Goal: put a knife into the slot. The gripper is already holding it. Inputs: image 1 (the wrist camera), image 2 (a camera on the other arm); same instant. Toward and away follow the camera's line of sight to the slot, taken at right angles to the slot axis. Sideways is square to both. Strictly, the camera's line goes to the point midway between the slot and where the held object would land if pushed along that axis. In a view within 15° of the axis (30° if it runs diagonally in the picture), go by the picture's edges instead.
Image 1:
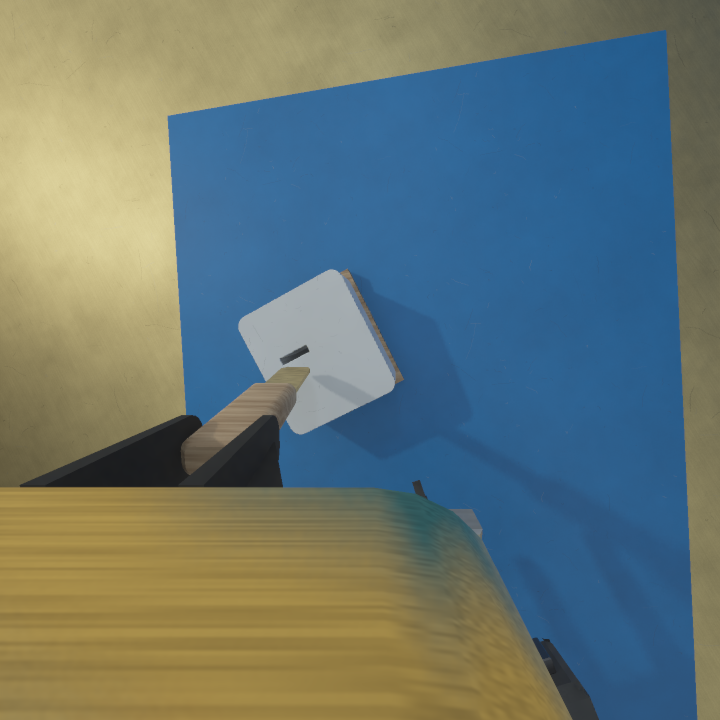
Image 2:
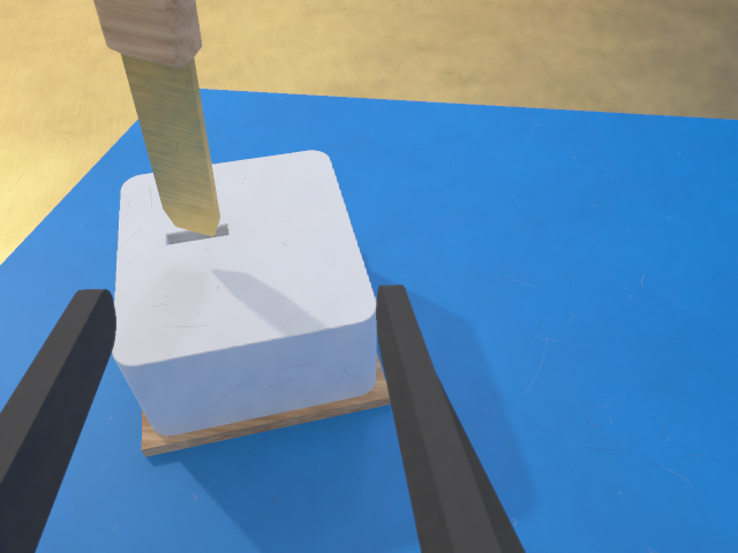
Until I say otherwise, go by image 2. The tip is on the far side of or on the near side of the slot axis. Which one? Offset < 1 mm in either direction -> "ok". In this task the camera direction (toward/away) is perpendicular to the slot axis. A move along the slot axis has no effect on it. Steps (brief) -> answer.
Image 2: tip at [195, 230], slot at [197, 234]
Image 1: tip at [297, 367], slot at [294, 355]
Let g be the gap along the axis, d the offset away from image 2's camera, and s the offset to the right in image 2
s ≈ -0.3 mm
In image 2 it looks 1.3 mm out along the axis: 0.75 g + 0.66 d = 1.3
In image 1 it looks 8.1 mm across the axis (down is positive): -0.95 d - 0.3 s = 8.1
Solving: g = 9.2 mm, d = -8.4 mm
Answer: Near side

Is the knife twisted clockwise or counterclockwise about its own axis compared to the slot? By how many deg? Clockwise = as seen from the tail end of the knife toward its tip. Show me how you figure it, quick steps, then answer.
Across its tip, its midline runs from [176, 225] to [214, 235]
Matched to the slot, that would run from [174, 233] to [216, 228]
So it's rolled about 28° clockwise
Answer: Clockwise, 28°

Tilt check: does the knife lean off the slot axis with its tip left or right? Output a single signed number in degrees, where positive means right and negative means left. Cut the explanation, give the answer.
-3

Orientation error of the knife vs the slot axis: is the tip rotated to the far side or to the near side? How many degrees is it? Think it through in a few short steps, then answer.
If it were straight, the knife would be seen about 49° from end-on
It's seen about 42° from end-on
Its tail end leans 49 - 42 = 7° to the near side, so its tip points to the far side
Answer: Far side, 7°
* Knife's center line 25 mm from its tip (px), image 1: [290, 376]
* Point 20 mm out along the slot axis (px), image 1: [285, 358]
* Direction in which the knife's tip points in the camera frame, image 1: [0.00, -0.17, 0.98]
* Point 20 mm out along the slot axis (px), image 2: [183, 187]
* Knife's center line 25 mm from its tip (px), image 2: [182, 172]
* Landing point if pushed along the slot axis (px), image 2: [201, 251]
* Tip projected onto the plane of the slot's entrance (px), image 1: [301, 365]
